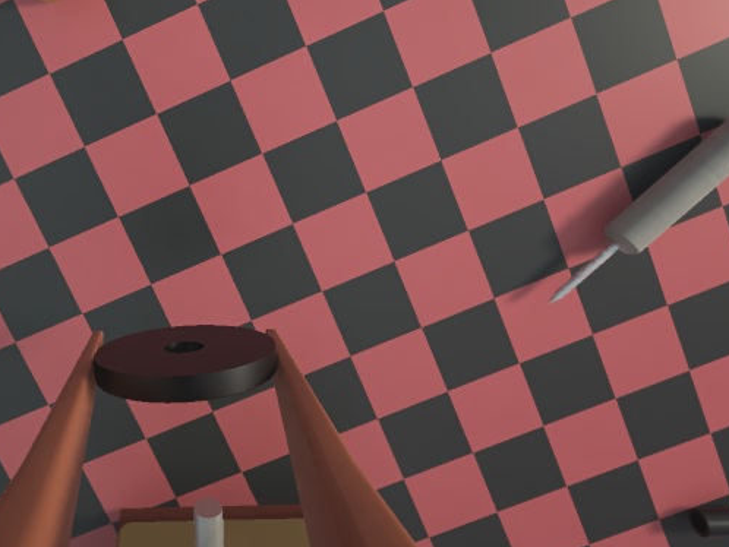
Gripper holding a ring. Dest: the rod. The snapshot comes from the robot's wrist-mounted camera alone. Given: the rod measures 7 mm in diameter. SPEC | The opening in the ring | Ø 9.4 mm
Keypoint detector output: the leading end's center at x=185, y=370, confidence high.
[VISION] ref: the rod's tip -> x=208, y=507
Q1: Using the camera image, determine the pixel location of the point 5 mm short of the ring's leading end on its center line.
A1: x=184, y=349

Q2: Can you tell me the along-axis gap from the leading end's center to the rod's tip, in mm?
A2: 35.9

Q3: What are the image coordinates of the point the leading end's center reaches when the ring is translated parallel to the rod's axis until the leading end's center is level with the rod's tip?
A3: x=191, y=507

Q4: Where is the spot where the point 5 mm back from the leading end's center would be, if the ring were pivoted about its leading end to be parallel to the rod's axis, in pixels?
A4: x=185, y=350

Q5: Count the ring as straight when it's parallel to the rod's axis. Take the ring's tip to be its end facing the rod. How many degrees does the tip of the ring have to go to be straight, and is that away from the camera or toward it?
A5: 11°, away from the camera

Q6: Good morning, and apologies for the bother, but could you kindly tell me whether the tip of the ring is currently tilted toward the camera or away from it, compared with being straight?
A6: Toward

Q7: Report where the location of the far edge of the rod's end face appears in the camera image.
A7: x=207, y=497
